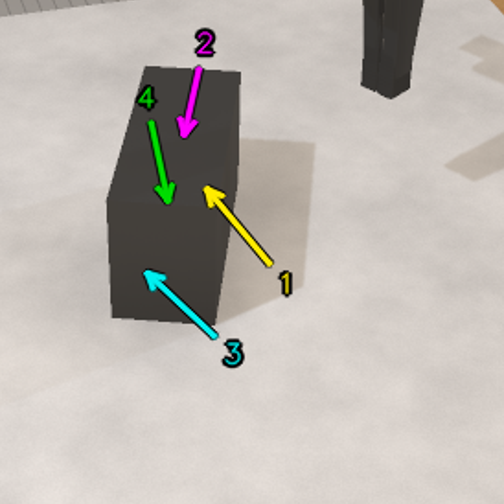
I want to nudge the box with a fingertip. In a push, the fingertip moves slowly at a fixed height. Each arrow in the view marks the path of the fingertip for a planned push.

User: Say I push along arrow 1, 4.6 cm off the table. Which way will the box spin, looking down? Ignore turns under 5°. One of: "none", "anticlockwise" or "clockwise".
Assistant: clockwise
